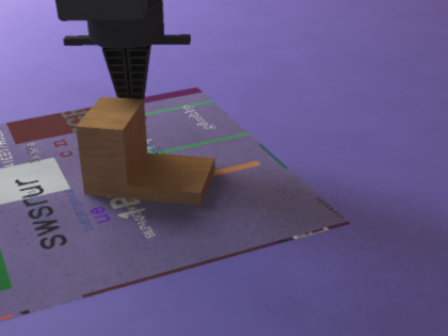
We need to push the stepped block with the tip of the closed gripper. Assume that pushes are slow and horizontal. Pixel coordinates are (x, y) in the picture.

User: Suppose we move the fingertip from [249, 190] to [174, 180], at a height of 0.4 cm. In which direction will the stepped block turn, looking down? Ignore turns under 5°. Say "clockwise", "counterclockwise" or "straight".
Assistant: straight
